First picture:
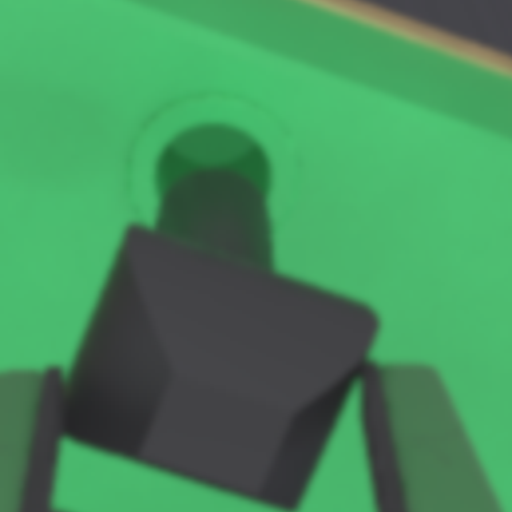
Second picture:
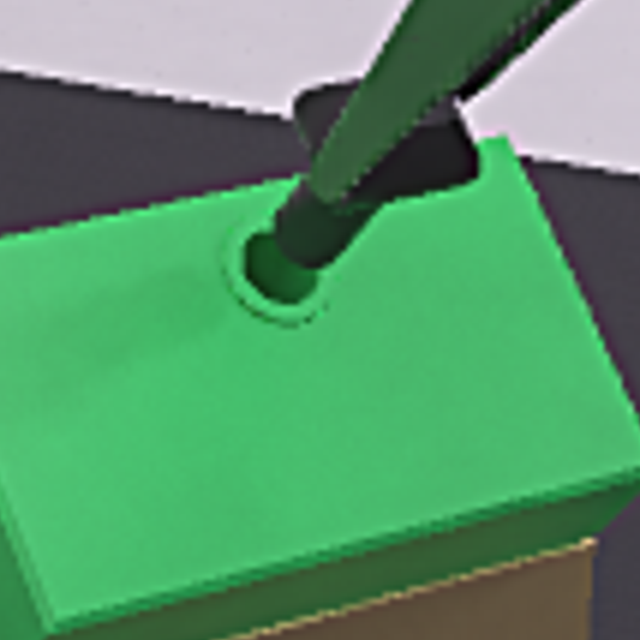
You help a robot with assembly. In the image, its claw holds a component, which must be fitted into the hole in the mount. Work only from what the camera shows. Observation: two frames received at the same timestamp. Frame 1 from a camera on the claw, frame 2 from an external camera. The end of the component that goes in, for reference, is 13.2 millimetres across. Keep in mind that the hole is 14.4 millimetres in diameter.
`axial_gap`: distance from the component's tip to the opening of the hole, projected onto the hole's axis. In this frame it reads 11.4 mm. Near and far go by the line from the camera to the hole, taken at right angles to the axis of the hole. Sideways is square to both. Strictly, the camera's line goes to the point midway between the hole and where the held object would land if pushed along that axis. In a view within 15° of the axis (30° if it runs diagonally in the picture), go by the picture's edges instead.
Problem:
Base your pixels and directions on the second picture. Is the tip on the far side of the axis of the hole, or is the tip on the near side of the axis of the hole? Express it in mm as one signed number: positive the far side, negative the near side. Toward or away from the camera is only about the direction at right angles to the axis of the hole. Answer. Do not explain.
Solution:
-0.1
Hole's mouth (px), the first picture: (213, 178)
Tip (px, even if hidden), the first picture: (213, 218)
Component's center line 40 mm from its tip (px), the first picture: (215, 400)
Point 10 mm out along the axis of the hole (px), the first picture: (213, 212)
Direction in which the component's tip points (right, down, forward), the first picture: [-0.04, -0.26, 0.97]
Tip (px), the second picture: (306, 236)
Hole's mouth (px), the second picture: (280, 266)
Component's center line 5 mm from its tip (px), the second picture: (318, 222)
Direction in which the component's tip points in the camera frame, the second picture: [-0.39, 0.47, 0.79]
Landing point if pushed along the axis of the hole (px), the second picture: (280, 267)
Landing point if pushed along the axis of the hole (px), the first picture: (212, 179)
